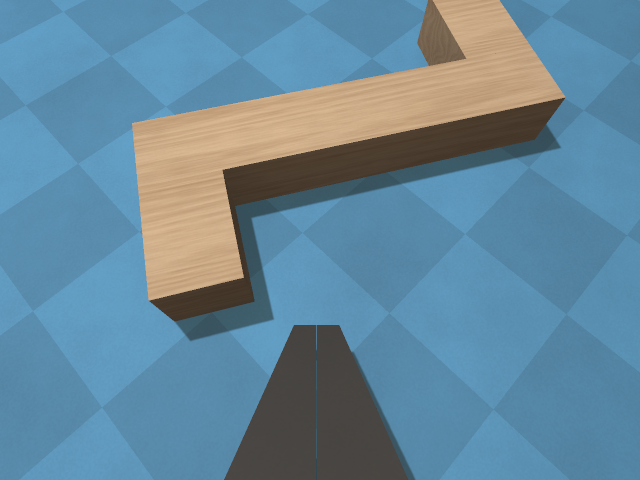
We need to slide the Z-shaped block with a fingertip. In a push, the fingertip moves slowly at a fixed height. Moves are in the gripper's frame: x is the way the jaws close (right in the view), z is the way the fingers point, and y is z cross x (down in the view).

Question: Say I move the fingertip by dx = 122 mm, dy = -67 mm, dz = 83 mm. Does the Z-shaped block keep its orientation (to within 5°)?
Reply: Yes.
